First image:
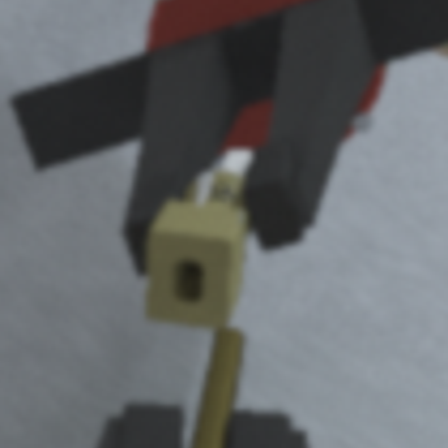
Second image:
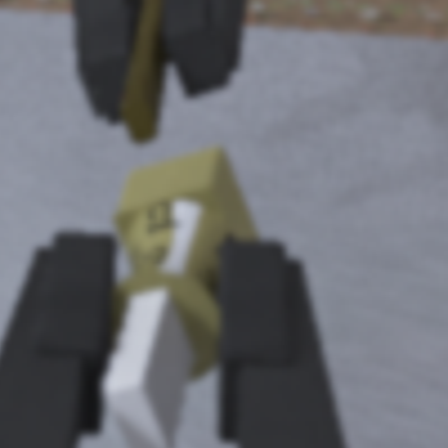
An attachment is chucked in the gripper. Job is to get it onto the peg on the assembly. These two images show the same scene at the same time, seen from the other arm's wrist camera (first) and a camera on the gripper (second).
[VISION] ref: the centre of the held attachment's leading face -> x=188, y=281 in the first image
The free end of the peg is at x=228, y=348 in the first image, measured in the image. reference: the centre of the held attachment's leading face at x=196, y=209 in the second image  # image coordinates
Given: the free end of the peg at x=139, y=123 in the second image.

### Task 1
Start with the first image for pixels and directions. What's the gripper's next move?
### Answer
Tilt the attachment's tail end 5.2 degrees left, pivoting on its leading end. Move the attachment 8 mm right and 5 mm towards the camera. Then slide it straight on.
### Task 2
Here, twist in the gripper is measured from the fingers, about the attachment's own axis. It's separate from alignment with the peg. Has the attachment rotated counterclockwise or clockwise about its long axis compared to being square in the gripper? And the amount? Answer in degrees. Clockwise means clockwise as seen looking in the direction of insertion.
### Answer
Counterclockwise, 22.4 degrees
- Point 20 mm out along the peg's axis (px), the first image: x=240, y=286
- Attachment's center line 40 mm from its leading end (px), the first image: x=234, y=188
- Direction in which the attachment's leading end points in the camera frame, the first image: [-0.23, 0.35, -0.91]
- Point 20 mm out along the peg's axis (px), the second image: x=128, y=180
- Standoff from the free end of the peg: 28 mm
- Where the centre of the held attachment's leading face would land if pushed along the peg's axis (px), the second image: x=203, y=126
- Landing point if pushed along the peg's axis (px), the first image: x=165, y=365
